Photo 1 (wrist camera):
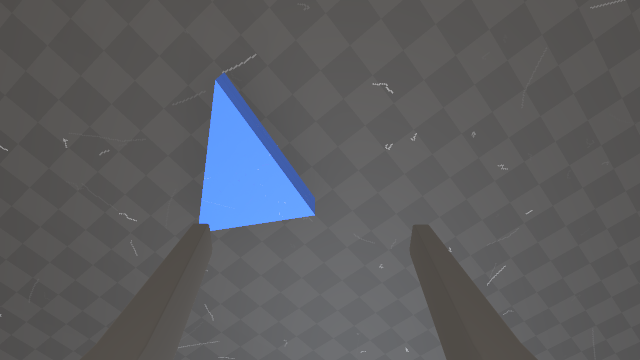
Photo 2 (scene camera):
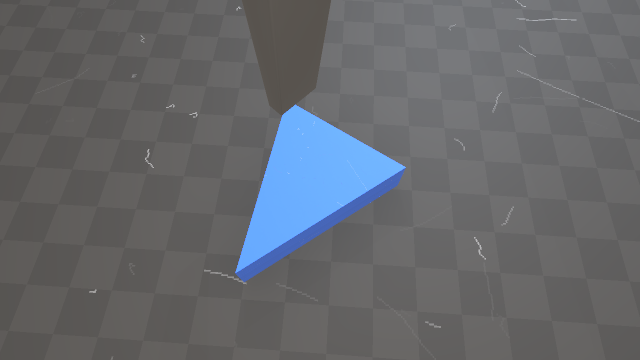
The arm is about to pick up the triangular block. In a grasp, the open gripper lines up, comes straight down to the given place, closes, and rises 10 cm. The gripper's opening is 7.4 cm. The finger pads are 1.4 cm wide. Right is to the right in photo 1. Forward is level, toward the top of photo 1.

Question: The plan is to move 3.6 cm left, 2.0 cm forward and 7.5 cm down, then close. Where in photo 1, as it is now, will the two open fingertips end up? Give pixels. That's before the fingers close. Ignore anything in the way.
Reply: (171, 122) and (313, 123)

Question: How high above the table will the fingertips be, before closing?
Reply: 1.0 cm

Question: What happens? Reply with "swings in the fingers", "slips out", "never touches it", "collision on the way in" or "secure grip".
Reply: secure grip

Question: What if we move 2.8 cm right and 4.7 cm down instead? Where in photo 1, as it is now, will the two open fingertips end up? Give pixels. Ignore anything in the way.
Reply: (293, 180) and (446, 181)

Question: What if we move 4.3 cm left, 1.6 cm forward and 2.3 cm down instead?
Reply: (113, 170) and (297, 171)

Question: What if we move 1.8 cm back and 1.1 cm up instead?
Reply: (209, 295) and (412, 295)

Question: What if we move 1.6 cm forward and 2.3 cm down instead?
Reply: (219, 170) and (402, 172)

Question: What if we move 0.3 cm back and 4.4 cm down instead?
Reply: (234, 189) and (389, 190)

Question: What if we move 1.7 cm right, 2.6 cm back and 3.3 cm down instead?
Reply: (269, 243) and (424, 244)

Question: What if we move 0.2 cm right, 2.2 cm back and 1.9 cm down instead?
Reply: (233, 253) and (401, 253)
